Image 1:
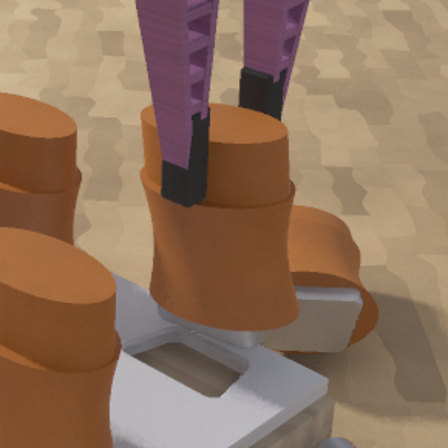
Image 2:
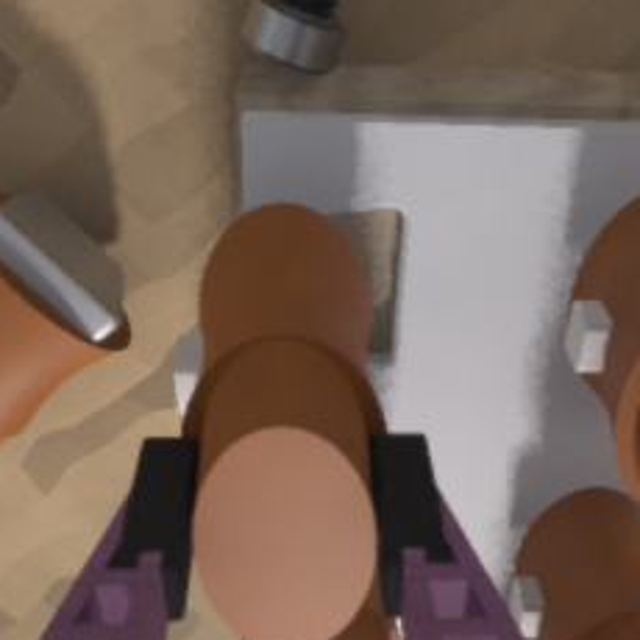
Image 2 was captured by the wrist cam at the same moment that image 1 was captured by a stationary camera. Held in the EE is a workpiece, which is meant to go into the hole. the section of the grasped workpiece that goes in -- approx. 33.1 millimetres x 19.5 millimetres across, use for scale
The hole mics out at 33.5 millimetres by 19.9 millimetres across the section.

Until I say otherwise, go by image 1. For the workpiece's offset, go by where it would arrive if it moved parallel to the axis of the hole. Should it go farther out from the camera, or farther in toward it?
Farther in toward the camera, 7.4 mm.

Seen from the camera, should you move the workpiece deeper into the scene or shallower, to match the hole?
Shallower

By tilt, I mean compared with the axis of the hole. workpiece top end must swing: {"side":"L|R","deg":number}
{"side":"R","deg":6}

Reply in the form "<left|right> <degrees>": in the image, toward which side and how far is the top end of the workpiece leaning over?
left 6

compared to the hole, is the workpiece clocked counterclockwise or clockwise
counterclockwise

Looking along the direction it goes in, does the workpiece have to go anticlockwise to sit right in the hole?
No

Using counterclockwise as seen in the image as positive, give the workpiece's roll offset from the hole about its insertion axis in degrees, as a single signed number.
2

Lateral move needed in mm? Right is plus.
-8.8 mm

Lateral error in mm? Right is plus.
8.8 mm
